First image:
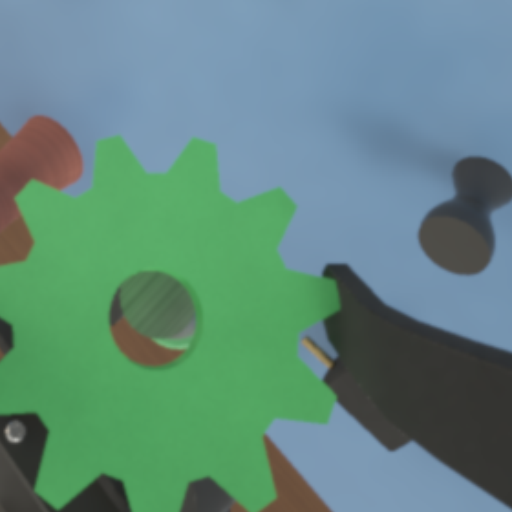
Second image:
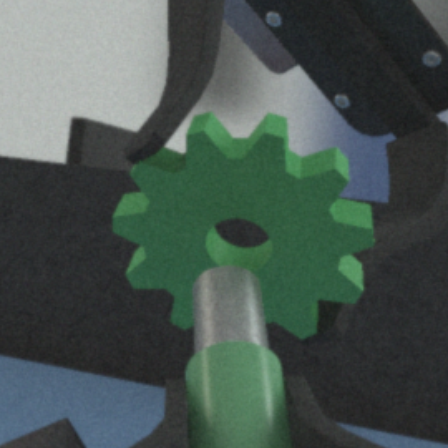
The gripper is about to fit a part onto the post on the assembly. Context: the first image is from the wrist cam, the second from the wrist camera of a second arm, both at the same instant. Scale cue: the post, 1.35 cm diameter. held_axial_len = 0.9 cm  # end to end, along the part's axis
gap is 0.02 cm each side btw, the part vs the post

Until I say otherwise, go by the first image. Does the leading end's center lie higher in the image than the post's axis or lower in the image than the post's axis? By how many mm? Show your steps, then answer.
Leading end at [152, 317], post at [158, 295]
Gap along the axis ≈ 9.9 mm
Pushed straight on, it lands at [163, 318]
Its miss has a component of 22.9 px down in the image
Scale that way ≈ 6.37 px/mm
Offset = 22.9 / 6.37 = 3.6 mm
Answer: lower, 3.6 mm
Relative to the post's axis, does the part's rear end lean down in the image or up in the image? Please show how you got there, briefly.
Leading end at [152, 317]
10 mm back along its center line: [156, 317]
If it were straight, that would be at [138, 315]
The difference has a component of 2.5 px down in the image
At about 7.46 px/mm, that's 2.5 / 7.46 = 0.3 mm
Its rear end leans asin(0.3 / 10) = 2° that way, so its leading end points up in the image
Answer: down
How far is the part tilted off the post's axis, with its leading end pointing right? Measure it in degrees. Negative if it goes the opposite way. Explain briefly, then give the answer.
Leading end at [152, 317]
10 mm back along its center line: [156, 317]
If it were straight, that would be at [138, 315]
The difference has a component of 17.5 px right
At about 6.71 px/mm, that's 17.5 / 6.71 = 2.6 mm
Its rear end leans asin(2.6 / 10) = 15° that way, so its leading end points left
Answer: -15
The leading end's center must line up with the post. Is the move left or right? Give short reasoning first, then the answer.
Leading end at [152, 317], post at [158, 295]
Gap along the axis ≈ 9.9 mm
Pushed straight on, it lands at [163, 318]
Its miss has a component of 4.9 px right
Scale that way ≈ 5.78 px/mm
Offset = 4.9 / 5.78 = 0.8 mm
Answer: left
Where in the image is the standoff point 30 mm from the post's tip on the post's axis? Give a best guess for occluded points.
[116, 285]
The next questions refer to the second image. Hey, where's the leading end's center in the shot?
[238, 246]
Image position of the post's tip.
[226, 289]
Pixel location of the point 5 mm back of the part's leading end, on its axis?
[241, 232]
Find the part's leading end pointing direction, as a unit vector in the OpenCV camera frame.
[-0.19, 0.44, -0.88]
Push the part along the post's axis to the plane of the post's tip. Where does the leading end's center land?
[242, 282]
